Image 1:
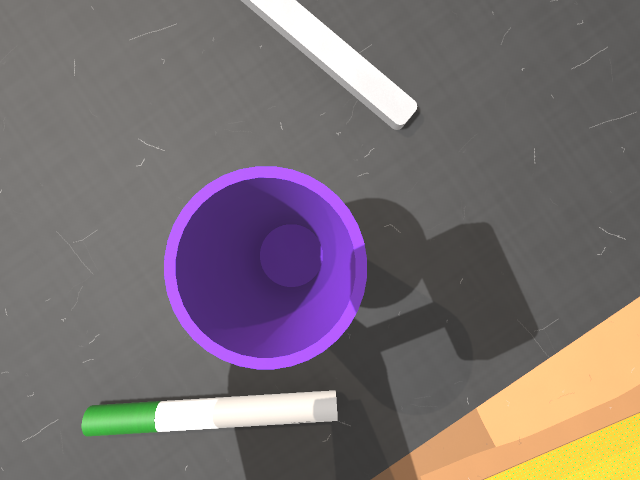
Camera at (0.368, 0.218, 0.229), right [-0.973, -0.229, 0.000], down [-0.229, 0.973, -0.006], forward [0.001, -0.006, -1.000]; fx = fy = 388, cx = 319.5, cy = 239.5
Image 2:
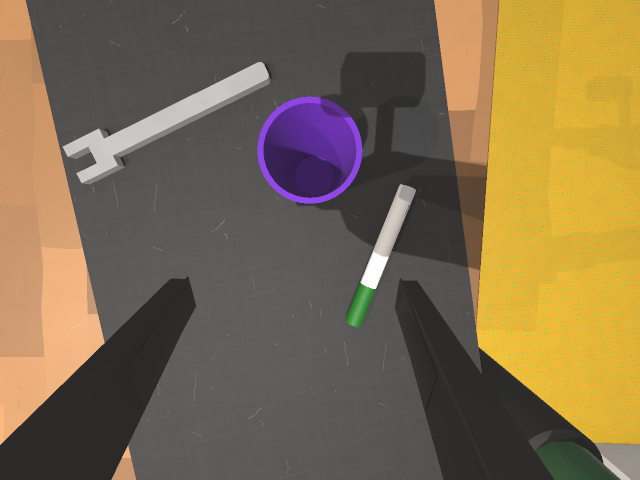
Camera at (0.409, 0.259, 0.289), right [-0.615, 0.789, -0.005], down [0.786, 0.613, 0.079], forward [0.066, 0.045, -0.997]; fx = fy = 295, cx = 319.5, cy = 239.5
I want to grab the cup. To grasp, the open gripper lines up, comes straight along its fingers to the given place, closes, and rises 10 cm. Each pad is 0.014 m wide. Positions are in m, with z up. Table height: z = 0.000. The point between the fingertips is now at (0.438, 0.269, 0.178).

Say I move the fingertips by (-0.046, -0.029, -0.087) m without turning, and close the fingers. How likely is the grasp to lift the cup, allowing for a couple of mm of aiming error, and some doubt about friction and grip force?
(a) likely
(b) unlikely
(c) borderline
a

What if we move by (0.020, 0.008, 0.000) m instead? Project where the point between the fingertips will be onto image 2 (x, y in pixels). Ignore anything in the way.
(280, 345)

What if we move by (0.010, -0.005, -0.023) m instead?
(277, 291)
